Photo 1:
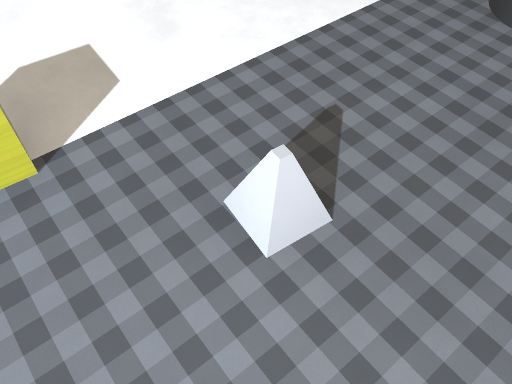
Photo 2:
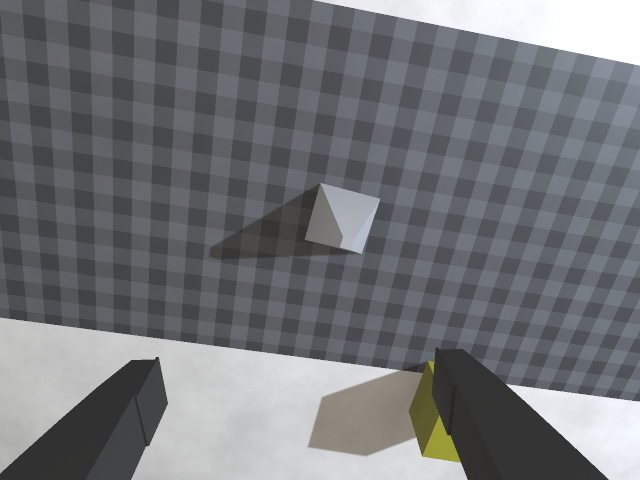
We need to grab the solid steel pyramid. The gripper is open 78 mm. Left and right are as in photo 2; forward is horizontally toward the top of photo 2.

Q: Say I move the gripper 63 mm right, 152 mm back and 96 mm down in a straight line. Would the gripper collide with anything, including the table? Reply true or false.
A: false
